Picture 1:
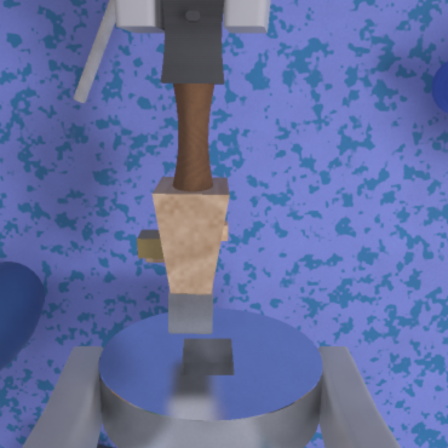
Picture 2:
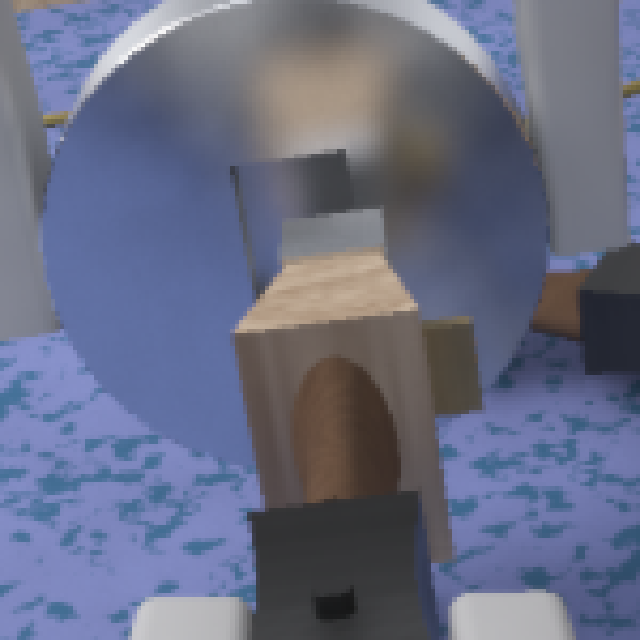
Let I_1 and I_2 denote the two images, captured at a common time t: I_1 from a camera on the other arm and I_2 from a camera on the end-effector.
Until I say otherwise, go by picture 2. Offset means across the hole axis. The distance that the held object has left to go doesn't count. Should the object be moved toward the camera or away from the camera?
toward the camera
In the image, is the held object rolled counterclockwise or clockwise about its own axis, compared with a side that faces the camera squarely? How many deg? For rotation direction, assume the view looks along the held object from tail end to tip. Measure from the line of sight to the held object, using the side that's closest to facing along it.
7° counterclockwise
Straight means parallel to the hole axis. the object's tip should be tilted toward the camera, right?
no
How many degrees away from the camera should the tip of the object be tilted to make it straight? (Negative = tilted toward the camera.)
5°
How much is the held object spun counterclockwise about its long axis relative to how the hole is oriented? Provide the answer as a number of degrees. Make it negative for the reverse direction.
-1
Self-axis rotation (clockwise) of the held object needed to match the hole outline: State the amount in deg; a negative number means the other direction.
-1
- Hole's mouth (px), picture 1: (207, 355)
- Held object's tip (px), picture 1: (191, 321)
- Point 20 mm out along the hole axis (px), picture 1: (207, 290)
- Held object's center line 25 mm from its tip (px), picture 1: (192, 235)
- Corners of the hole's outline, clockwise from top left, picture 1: (183, 338), (231, 338), (234, 375), (181, 375)
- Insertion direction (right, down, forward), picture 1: [0.00, 0.96, 0.29]
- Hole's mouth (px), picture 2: (301, 238)
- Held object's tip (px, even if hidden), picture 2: (342, 281)
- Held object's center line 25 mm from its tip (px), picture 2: (344, 383)
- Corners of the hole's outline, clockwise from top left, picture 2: (229, 166), (345, 149), (371, 307), (259, 324)
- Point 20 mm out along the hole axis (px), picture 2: (300, 299)
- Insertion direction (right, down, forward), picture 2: [-0.01, -0.33, 0.94]
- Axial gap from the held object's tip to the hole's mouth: 9 mm
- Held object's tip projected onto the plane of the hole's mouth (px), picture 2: (341, 253)
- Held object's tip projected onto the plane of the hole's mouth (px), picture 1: (191, 350)
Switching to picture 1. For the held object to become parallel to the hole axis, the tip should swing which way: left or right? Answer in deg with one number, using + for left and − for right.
-1
